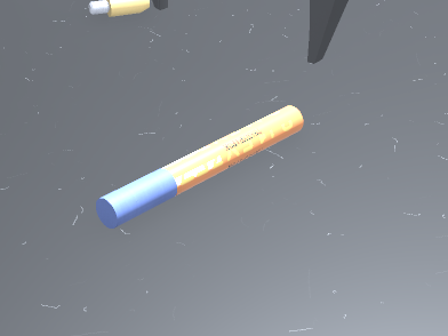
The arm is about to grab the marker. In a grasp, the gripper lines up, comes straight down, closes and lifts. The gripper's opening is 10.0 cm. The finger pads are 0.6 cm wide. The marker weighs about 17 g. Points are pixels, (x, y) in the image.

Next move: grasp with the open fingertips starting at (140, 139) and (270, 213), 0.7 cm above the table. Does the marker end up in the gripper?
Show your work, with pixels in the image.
Way in: clear.
The fingers overlap it by 0.9 cm from their tips.
Width at the pads: 1.6 cm
Once gripped, the pads press on it head-on.
Weight: about 17 g
Center of mass: (207, 162), 0.9 cm horizontally from the middle of where it's gripped
The pads can hold that.
Answer: Yes
